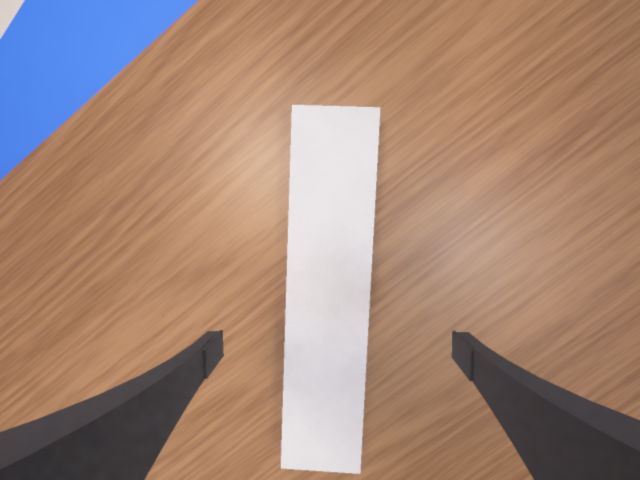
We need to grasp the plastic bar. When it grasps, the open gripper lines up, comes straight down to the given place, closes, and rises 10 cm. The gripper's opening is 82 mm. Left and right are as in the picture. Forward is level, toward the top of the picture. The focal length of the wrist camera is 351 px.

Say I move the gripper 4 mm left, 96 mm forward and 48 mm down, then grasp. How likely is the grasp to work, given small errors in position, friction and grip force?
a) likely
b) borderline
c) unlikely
b

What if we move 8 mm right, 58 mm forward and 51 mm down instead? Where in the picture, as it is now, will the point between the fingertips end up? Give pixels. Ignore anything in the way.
[351, 188]

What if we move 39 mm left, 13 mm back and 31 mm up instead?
[197, 430]

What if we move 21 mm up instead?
[336, 371]
